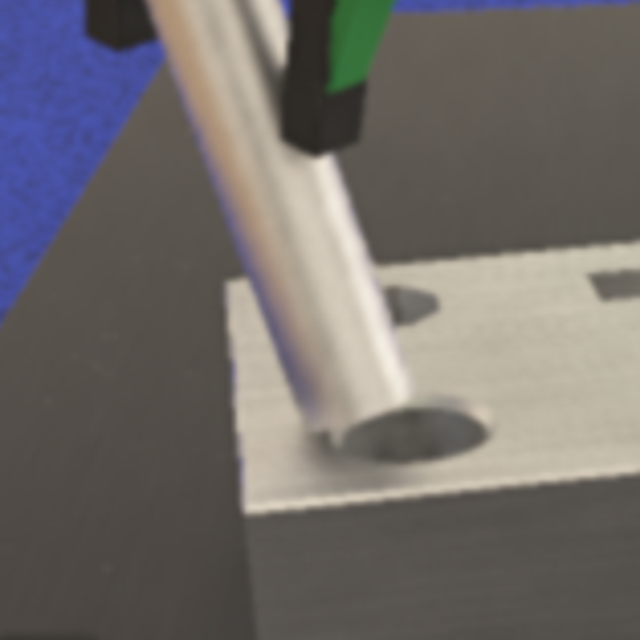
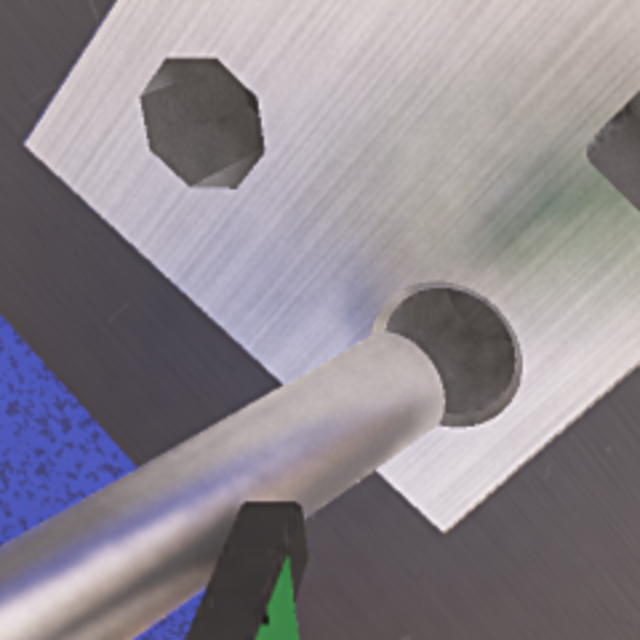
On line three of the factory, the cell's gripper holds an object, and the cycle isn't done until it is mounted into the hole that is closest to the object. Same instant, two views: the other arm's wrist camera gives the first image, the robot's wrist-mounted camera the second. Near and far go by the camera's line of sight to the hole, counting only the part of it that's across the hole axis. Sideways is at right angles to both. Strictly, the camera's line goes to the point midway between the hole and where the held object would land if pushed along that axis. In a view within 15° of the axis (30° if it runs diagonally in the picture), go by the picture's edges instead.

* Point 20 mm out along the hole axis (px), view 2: [395, 418]
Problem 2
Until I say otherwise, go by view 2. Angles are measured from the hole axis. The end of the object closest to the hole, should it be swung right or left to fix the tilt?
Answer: It should be swung left.
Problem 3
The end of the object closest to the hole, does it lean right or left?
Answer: It leans right.
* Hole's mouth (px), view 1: [413, 427]
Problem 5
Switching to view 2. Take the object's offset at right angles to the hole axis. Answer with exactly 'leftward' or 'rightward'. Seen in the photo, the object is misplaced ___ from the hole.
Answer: leftward
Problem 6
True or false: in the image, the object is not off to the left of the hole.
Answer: False
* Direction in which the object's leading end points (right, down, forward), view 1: [0.32, 0.92, 0.24]
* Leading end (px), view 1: [359, 408]
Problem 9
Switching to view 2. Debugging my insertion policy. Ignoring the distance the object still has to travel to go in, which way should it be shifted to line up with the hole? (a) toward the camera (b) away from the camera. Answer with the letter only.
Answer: a
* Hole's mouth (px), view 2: [445, 356]
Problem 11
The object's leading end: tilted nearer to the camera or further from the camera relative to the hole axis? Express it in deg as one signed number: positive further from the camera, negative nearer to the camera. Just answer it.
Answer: -13.5
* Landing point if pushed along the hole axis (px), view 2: [406, 376]
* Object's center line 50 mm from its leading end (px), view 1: [230, 50]
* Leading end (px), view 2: [399, 384]
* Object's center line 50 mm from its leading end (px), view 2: [117, 562]
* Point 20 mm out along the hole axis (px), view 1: [404, 288]
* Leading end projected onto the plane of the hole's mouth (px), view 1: [360, 426]
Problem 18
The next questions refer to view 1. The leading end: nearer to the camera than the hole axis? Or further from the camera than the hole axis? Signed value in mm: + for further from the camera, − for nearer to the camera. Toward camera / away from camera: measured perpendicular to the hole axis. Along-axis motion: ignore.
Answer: 1.4
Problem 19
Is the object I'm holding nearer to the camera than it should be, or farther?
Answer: It's farther than it should be.
